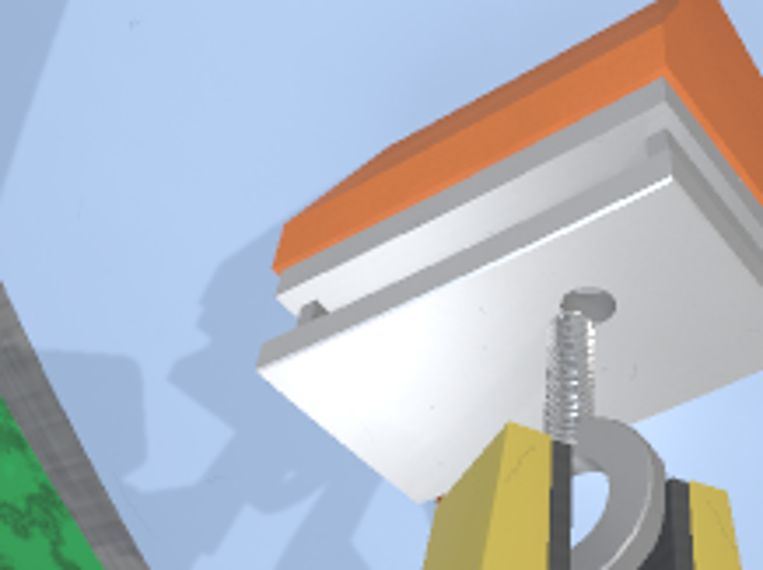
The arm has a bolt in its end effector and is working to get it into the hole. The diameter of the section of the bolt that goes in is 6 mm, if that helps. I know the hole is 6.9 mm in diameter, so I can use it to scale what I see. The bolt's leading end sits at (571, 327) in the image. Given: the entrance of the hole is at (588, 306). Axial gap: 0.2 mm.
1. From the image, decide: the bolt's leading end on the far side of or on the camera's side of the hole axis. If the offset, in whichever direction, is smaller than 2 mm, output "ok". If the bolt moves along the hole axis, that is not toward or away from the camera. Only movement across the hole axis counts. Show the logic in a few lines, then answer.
Tip at (571, 327), hole at (588, 306)
Gap along the axis ≈ 0.2 mm
Pushed straight in, it lands at (571, 326)
Its miss has a component of 20.1 px away from the camera
Scale that way ≈ 5.48 px/mm
Offset = 20.1 / 5.48 = 3.7 mm
So: Far side
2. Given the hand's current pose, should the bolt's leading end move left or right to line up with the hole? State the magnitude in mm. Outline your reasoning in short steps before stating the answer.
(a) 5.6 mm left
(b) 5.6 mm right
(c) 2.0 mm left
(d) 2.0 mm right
Tip at (571, 327), hole at (588, 306)
Gap along the axis ≈ 0.2 mm
Pushed straight in, it lands at (571, 326)
Its miss has a component of 16.3 px left
Scale that way ≈ 8.05 px/mm
Offset = 16.3 / 8.05 = 2.0 mm
So: d
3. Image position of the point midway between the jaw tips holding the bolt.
(580, 501)
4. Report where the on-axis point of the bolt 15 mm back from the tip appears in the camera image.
(569, 418)
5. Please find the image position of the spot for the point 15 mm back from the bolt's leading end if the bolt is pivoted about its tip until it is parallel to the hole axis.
(570, 419)
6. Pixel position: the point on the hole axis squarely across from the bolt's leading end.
(588, 307)
